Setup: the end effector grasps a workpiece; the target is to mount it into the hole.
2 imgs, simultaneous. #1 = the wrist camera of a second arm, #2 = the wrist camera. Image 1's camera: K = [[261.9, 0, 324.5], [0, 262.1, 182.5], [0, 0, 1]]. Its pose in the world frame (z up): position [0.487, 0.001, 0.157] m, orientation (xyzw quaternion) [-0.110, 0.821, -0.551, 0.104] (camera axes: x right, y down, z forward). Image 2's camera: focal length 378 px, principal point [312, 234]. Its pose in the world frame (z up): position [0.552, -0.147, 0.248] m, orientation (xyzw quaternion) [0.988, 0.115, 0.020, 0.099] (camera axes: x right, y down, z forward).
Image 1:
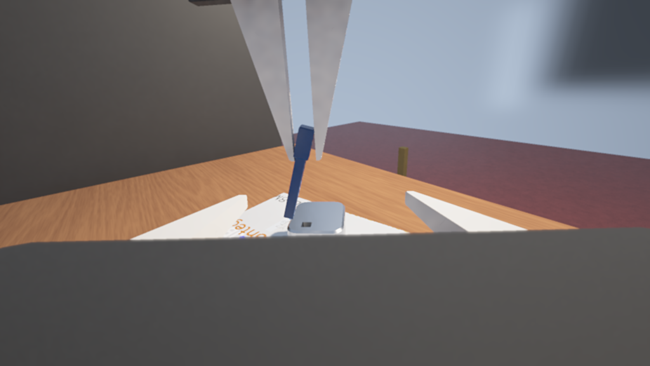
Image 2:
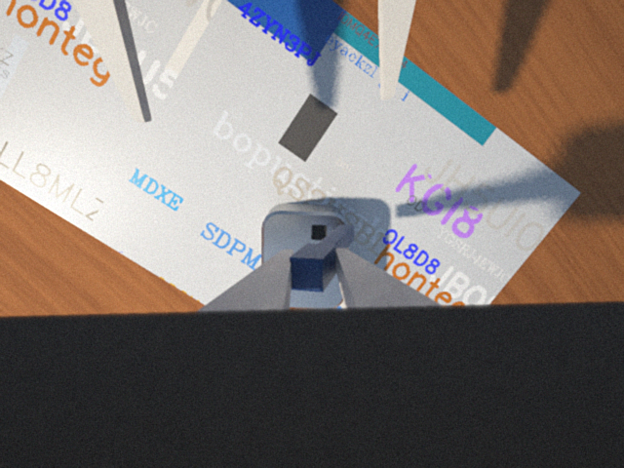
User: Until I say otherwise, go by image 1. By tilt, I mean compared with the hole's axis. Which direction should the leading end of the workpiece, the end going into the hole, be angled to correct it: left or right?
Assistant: right

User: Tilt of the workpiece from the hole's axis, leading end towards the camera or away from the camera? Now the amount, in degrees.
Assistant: 3.8 degrees away

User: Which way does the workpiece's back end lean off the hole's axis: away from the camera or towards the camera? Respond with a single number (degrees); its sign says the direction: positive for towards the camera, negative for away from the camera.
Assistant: 3.8
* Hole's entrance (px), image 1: [306, 224]
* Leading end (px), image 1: [288, 216]
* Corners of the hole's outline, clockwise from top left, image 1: [302, 221], [312, 222], [310, 227], [300, 227]
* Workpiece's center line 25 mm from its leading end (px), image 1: [294, 191]
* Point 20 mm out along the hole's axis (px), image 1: [304, 204]
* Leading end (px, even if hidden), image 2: [346, 232]
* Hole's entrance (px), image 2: [319, 232]
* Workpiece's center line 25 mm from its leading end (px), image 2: [337, 242]
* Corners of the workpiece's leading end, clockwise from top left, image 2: [339, 225], [353, 225], [353, 239], [339, 238]
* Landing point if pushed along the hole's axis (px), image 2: [344, 229]
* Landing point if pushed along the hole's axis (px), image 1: [289, 225]

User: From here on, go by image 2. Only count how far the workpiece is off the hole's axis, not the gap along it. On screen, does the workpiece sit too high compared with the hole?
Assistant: Yes

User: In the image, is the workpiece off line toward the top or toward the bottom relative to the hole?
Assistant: Toward the top

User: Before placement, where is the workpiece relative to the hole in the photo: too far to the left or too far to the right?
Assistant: It's too far to the right.

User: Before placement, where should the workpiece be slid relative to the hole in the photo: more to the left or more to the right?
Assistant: It should be slid more to the left.
